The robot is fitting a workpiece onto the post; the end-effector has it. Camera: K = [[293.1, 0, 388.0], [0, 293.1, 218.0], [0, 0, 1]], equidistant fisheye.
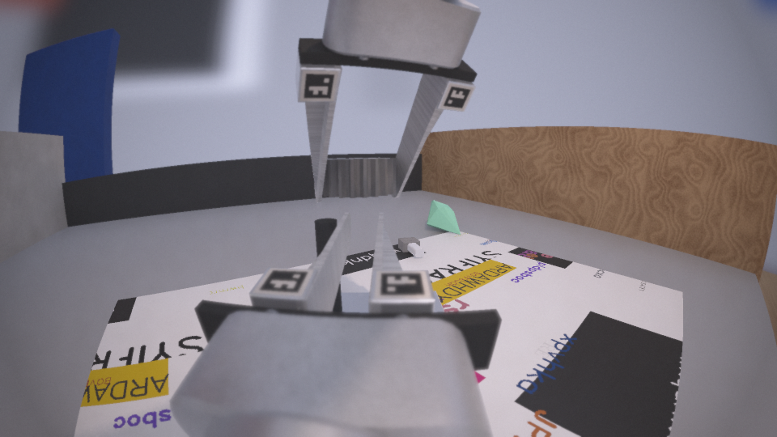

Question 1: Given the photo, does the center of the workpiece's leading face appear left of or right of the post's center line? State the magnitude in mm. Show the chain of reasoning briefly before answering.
Lower end at (357, 192), post at (325, 220)
Gap along the axis ≈ 13.3 mm
Pushed straight on, it lands at (357, 211)
Its miss has a component of 32.0 px right
Scale that way ≈ 1.56 px/mm
Offset = 32.0 / 1.56 = 20.5 mm
=> right, 20.5 mm
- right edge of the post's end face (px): (336, 220)
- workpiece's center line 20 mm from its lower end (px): (356, 162)
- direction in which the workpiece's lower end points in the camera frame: [0.00, 0.98, 0.22]
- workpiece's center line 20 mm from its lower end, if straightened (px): (356, 162)
